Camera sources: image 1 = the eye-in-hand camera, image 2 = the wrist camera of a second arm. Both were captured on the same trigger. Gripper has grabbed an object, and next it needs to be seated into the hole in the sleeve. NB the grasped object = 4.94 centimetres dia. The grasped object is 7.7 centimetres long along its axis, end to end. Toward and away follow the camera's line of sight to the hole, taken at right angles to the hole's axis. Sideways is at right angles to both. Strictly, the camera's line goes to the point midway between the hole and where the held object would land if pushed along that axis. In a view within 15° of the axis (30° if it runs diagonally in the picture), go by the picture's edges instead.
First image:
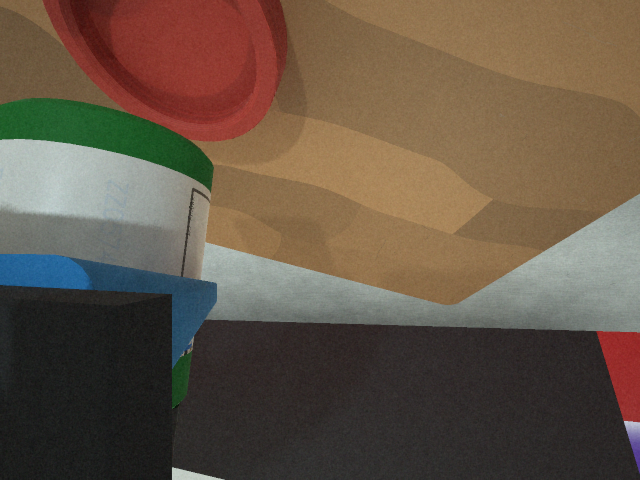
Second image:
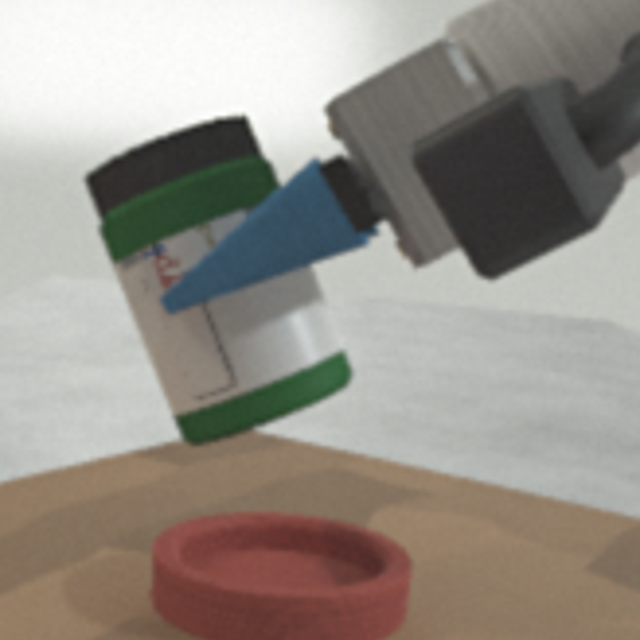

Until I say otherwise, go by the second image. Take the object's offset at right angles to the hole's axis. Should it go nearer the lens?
Yes
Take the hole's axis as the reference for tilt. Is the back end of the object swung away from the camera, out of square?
Yes
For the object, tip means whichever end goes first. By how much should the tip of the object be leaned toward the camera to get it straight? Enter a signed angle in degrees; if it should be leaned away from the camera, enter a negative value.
-5°
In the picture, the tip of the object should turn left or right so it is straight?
left
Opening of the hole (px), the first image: [165, 50]
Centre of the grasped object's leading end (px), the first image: [118, 145]
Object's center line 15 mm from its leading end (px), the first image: [109, 200]
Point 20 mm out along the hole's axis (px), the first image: [136, 86]
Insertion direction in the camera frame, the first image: [0.16, -0.82, 0.55]
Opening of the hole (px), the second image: [282, 549]
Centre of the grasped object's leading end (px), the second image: [270, 413]
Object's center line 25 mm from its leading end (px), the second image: [236, 327]
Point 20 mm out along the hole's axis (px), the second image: [287, 480]
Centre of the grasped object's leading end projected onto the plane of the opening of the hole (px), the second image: [261, 547]
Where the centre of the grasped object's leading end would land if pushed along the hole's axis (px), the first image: [175, 69]
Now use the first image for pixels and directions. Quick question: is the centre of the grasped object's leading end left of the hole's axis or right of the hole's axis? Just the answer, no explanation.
Right
